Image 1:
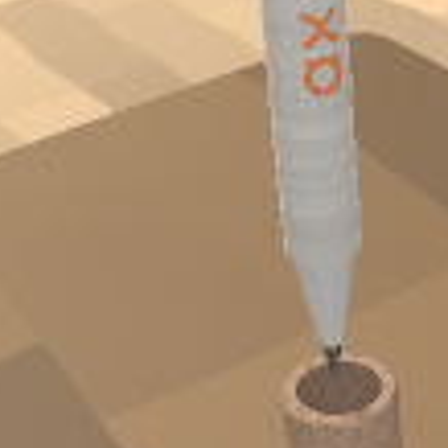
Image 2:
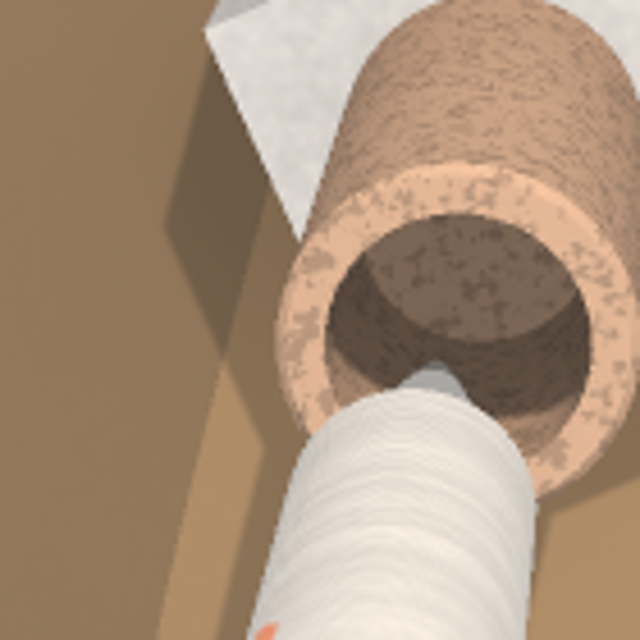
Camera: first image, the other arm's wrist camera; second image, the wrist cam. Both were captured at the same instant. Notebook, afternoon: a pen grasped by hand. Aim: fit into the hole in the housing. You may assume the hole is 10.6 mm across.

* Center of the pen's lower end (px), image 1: [334, 370]
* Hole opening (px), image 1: [338, 387]
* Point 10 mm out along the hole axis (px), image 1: [332, 321]
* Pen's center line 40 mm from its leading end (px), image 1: [308, 71]
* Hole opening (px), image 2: [458, 345]
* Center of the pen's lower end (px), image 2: [437, 370]
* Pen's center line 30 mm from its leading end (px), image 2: [391, 618]
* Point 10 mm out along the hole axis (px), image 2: [446, 413]
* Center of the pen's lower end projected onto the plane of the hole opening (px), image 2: [441, 350]
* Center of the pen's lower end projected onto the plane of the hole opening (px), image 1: [336, 390]

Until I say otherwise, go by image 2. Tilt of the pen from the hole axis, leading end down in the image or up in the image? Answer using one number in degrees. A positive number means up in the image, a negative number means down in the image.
0.7

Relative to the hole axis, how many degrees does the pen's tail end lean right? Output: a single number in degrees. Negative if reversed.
-0.1

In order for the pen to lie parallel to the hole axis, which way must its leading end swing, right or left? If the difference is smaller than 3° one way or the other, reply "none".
none

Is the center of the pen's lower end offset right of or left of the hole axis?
Left

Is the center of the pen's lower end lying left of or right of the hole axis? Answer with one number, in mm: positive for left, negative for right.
0.7
